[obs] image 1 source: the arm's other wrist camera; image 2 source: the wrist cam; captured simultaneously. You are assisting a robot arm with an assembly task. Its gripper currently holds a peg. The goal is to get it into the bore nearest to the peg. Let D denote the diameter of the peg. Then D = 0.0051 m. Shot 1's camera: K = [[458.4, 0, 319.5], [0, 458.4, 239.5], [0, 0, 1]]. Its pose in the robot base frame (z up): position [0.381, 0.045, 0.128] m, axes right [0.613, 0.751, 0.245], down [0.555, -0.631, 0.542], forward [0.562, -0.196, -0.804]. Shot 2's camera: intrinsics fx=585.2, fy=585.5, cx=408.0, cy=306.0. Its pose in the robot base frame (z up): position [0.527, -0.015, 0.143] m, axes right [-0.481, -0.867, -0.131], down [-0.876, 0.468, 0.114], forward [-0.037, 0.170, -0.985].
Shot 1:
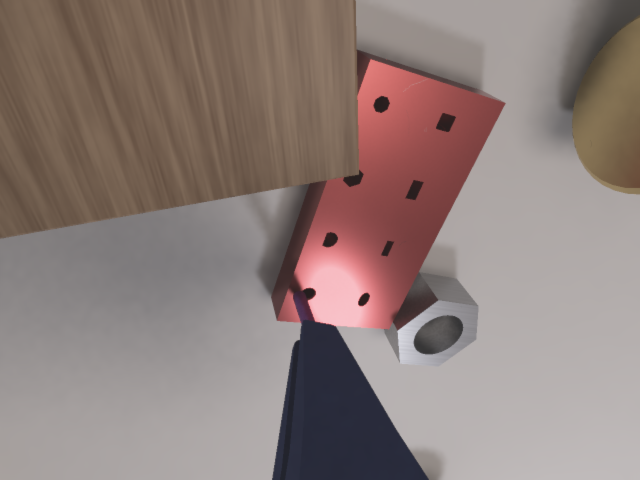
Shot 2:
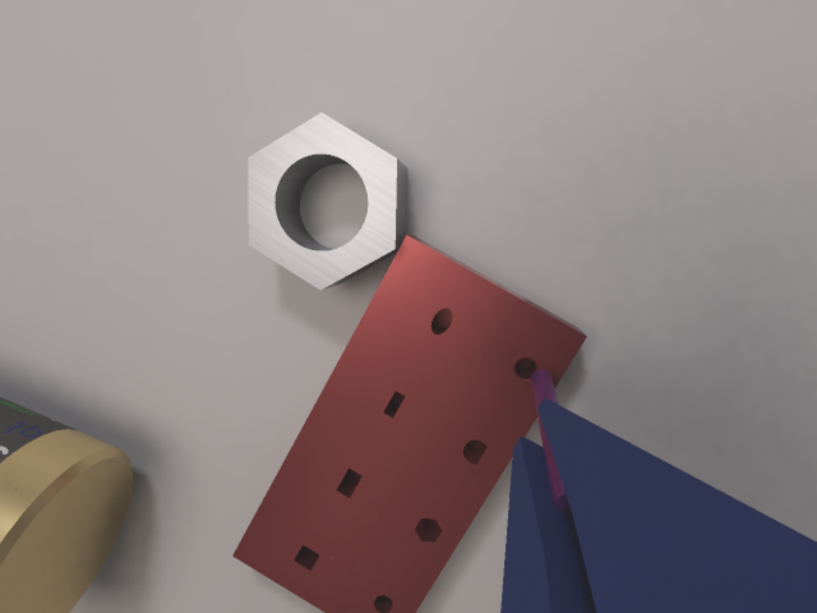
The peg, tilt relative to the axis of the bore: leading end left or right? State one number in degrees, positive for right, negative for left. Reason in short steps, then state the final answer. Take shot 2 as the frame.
Leading end at (541, 379)
50 mm back along its center line: (564, 486)
If it were straight, that would be at (568, 448)
The difference has a component of 2.1 px left
At about 5.98 px/mm, that's 2.1 / 5.98 = 0.4 mm
Its back end leans asin(0.4 / 50) = 0° that way
Final answer: 0
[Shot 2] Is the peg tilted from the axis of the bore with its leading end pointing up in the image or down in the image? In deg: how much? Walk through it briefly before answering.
Leading end at (541, 379)
50 mm back along its center line: (564, 486)
If it were straight, that would be at (568, 448)
The difference has a component of 39.8 px down in the image
At about 5.6 px/mm, that's 39.8 / 5.6 = 7.1 mm
Its back end leans asin(7.1 / 50) = 8° that way, so its leading end points up in the image
Final answer: Up, 8 deg
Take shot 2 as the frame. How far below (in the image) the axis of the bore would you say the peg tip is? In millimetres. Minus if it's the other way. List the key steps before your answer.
Leading end at (541, 379), bore at (526, 369)
Gap along the axis ≈ 2.0 mm
Pushed straight in, it lands at (540, 377)
Its miss has a component of 7.4 px down in the image
Scale that way ≈ 3.79 px/mm
Offset = 7.4 / 3.79 = 2.0 mm
Final answer: 2.0
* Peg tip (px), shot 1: (299, 296)
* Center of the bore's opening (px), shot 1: (308, 294)
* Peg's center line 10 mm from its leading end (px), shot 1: (304, 310)
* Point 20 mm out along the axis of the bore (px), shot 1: (320, 329)
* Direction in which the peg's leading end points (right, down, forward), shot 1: [-0.22, -0.42, 0.88]
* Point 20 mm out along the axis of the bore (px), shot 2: (532, 389)
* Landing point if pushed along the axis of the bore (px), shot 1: (298, 293)
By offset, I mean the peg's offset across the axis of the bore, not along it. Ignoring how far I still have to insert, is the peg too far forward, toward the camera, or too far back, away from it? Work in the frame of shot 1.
It's too far forward.
